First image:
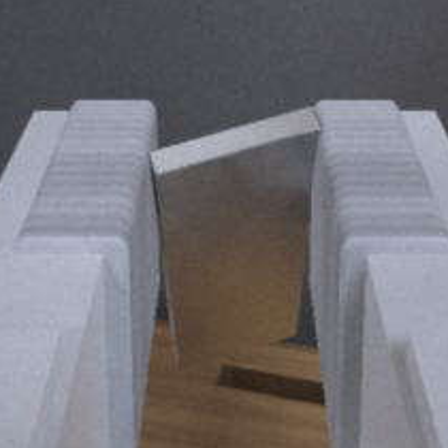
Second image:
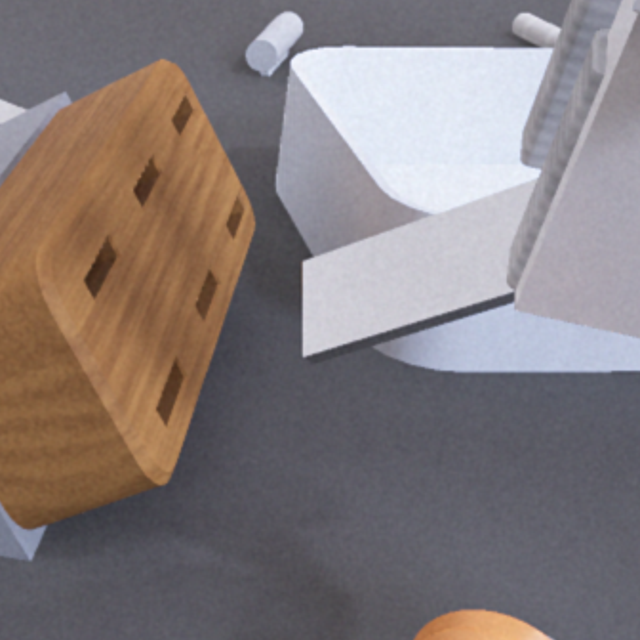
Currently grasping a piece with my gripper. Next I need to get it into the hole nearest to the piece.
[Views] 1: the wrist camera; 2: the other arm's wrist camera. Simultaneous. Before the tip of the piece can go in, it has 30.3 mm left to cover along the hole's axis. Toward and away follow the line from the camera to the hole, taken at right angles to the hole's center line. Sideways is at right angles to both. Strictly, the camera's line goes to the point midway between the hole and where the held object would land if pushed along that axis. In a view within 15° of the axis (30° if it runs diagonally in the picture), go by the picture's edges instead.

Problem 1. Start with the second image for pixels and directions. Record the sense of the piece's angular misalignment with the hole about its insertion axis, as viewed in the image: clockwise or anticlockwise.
anticlockwise
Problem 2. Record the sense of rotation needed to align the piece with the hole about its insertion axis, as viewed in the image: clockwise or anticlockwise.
clockwise
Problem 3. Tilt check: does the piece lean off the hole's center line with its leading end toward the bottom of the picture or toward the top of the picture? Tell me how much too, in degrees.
up, 3 deg
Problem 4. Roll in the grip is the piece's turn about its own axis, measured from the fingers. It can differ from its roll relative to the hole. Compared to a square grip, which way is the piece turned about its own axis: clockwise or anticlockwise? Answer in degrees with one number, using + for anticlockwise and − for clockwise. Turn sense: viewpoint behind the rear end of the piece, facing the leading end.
18
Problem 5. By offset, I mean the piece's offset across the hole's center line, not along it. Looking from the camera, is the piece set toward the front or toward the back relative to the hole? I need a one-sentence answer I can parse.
It is set toward the front.
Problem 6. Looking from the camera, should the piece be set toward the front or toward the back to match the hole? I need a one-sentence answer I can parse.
It should be set toward the back.
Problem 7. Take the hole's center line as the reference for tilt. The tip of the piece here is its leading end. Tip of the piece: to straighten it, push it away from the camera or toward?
Toward
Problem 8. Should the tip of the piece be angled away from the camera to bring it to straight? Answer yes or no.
no
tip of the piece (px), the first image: [235, 344]
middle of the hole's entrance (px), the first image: [272, 382]
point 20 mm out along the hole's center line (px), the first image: [253, 339]
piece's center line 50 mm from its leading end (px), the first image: [235, 214]
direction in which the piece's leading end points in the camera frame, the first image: [0.00, 0.54, 0.84]
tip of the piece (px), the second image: [306, 312]
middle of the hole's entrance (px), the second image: [172, 392]
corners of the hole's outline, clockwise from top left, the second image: [177, 359], [186, 376], [168, 428], [157, 410]
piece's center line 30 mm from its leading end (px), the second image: [462, 260]
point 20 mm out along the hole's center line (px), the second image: [268, 356]
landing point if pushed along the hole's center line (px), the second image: [159, 369]
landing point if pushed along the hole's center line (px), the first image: [265, 411]
